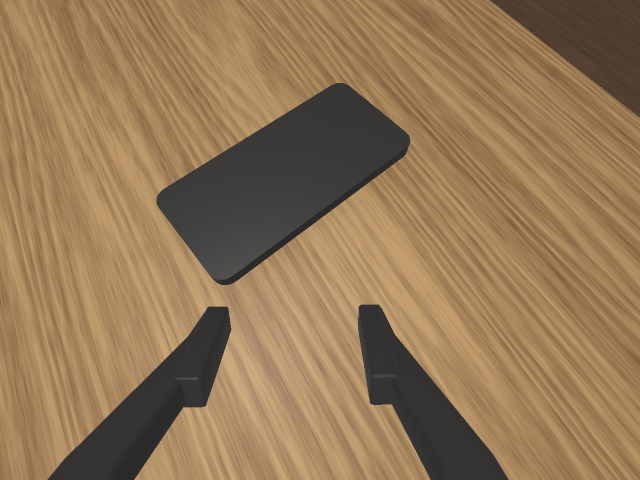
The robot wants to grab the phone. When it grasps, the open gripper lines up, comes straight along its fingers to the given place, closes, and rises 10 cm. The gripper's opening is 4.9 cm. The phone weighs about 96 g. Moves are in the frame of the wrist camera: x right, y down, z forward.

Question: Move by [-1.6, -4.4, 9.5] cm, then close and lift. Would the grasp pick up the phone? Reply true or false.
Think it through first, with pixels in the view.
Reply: Open fingertips: [242, 218] and [318, 217]
Their height above the table: -0.2 cm
Way in: a finger hits the phone at [233, 242].
Answer: false

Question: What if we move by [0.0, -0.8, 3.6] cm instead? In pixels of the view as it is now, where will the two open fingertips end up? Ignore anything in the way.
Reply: [249, 285] and [350, 284]

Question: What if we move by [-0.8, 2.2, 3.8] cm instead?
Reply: [232, 346] and [332, 344]

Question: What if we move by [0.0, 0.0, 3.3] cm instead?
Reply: [247, 303] and [350, 301]

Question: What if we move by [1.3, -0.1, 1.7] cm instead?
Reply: [269, 307] and [383, 305]

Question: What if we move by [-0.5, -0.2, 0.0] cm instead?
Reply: [217, 314] and [345, 312]

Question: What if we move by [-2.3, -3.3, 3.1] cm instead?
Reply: [197, 234] and [301, 233]

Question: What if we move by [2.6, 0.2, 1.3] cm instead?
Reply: [299, 316] and [416, 314]

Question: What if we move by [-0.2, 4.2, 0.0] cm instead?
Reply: [224, 429] and [352, 427]
